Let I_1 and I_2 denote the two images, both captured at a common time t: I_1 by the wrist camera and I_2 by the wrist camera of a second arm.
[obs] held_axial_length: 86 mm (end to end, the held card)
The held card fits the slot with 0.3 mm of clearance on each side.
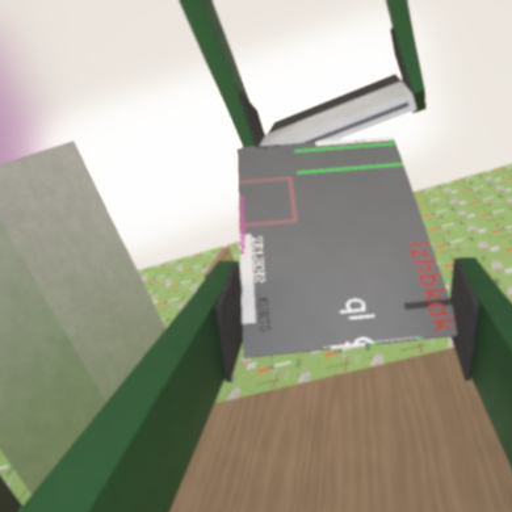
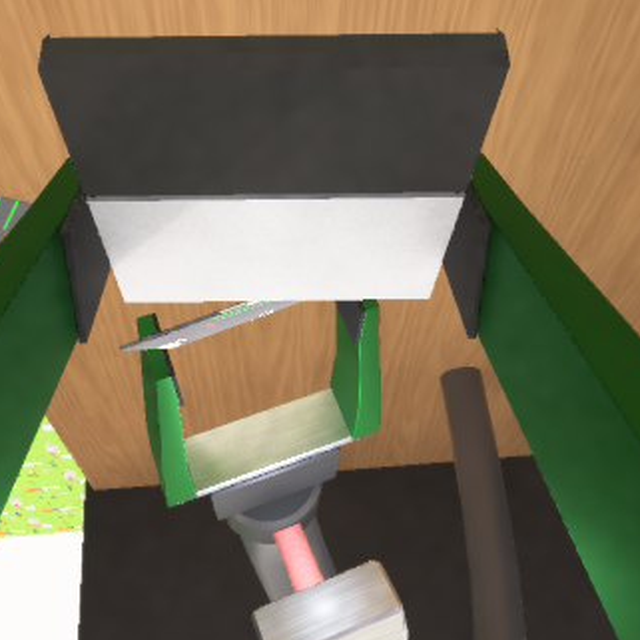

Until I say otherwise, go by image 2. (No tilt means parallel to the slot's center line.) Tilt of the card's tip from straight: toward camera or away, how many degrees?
Toward, 23°
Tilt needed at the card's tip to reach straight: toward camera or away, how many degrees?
Away, 23°
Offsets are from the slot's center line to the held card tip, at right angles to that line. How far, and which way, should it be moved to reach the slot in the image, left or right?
6 mm right
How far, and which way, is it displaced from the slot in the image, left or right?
6 mm left
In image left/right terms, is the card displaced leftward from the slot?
Yes
